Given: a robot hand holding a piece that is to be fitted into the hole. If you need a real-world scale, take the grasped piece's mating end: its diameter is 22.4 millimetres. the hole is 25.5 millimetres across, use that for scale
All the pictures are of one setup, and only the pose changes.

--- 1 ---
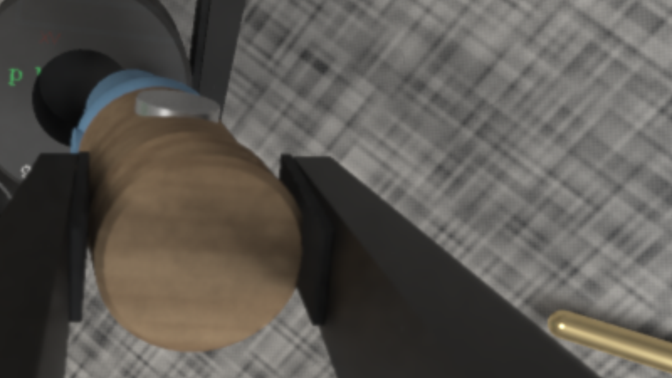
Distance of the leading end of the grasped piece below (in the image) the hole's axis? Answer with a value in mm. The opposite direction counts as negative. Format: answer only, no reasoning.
+1.4
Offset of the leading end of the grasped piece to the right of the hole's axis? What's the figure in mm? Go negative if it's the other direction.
+11.7
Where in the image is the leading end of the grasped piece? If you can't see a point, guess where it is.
(130, 114)
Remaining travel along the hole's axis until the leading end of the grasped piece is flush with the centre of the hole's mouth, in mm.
Can't tell exactly when looking along the axis: roughly 0 to 22 mm. A look from the side would help.

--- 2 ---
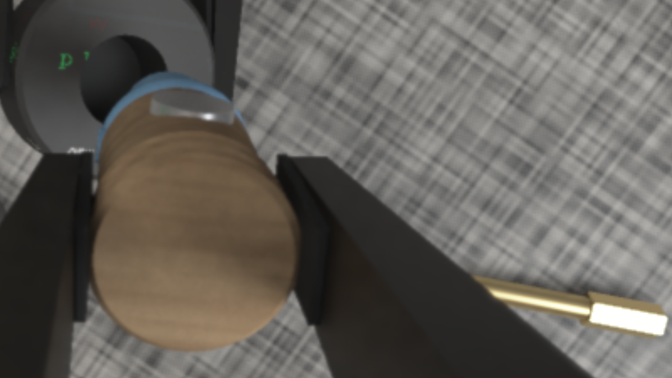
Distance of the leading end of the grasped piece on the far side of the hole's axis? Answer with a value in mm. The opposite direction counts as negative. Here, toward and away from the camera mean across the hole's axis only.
+2.0
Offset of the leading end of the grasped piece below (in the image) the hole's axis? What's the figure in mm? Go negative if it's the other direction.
+5.3
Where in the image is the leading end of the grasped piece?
(167, 116)
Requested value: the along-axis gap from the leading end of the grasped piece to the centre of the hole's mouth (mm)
28.9 mm

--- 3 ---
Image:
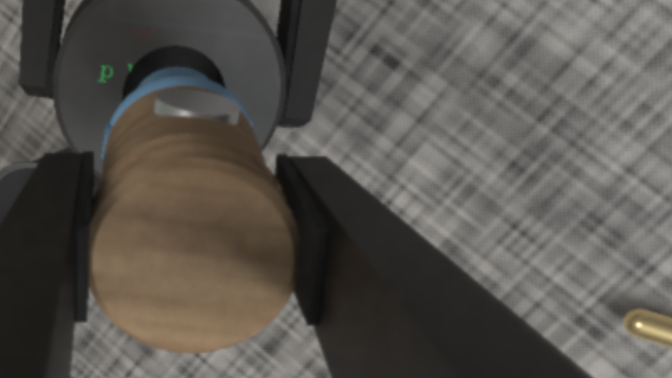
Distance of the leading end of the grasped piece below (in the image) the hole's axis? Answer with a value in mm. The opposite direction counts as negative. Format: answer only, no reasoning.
+2.2
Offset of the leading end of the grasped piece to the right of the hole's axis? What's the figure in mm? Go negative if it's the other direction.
+0.3
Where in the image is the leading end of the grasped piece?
(176, 111)
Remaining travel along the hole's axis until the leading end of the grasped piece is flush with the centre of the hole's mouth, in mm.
Can't tell exactly when looking along the axis: roughly 0 to 19 mm. A look from the side would help.

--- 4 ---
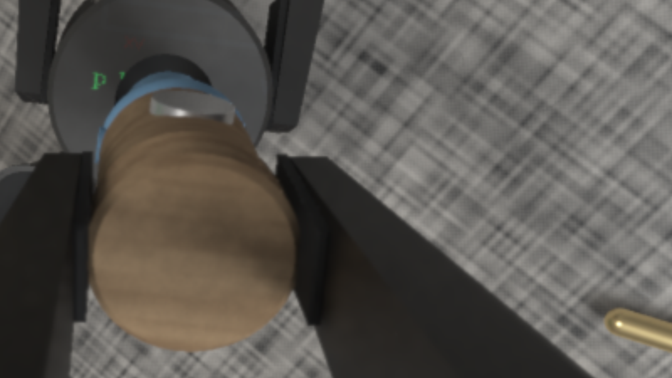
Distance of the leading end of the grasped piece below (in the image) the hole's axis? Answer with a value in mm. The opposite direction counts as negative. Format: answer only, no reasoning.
0.0
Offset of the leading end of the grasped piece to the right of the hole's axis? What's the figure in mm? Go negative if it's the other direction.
0.0
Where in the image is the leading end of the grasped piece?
(167, 116)
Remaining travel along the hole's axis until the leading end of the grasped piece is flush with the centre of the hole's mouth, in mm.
Can't tell exactly when looking along the axis: roughly 2 to 26 mm. A look from the side would help.

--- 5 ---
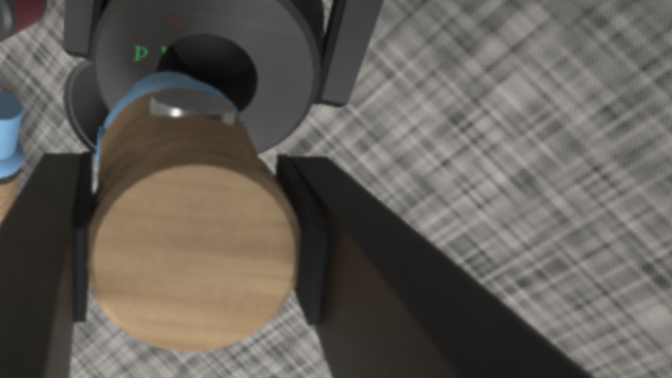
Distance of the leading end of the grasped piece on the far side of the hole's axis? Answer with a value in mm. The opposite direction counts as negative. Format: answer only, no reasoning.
+4.0
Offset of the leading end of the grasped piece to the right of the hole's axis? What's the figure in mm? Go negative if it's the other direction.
-6.8
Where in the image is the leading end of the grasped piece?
(167, 116)
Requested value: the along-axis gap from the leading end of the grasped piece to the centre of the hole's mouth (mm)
14.3 mm

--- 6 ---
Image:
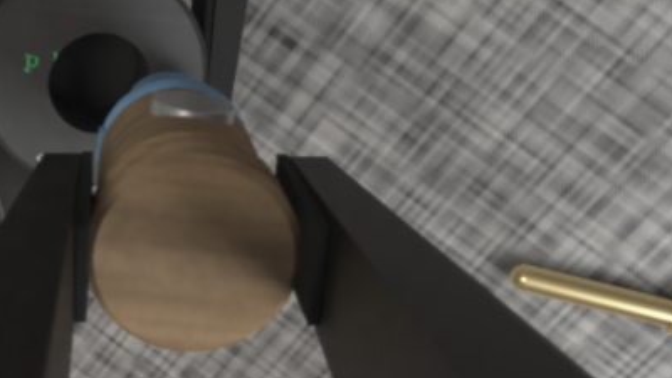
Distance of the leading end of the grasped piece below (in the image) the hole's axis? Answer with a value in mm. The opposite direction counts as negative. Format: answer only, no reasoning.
+6.3
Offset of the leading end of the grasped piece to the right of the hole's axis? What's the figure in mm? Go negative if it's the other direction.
+15.2
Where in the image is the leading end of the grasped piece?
(167, 116)
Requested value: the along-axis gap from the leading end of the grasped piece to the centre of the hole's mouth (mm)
8.6 mm

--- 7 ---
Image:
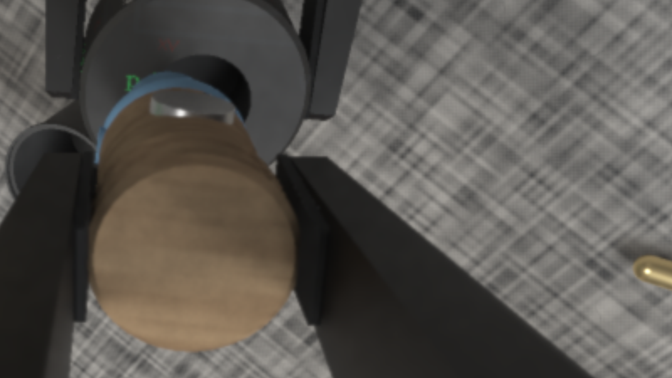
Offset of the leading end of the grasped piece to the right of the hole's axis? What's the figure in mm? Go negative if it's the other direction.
-8.4
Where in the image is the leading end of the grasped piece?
(167, 116)
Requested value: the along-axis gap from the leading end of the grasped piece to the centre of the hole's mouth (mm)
7.2 mm

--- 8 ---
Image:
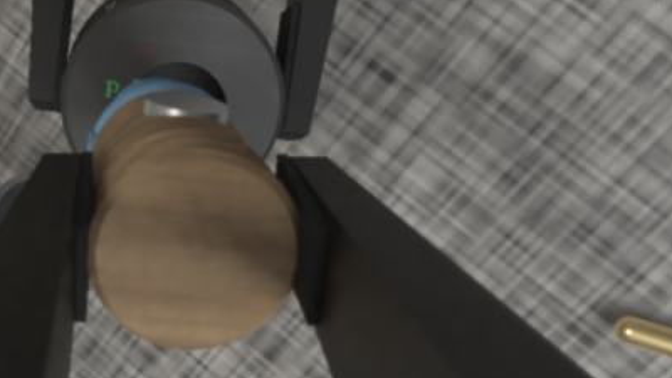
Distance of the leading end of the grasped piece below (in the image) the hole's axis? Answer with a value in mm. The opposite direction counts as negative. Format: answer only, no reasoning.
-0.4
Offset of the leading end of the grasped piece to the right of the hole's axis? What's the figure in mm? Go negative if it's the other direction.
-6.5
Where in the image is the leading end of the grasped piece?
(153, 122)
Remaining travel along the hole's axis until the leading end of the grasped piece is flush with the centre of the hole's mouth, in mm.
Can't tell exactly when looking along the axis: roughly 2 to 27 mm. A look from the side would help.
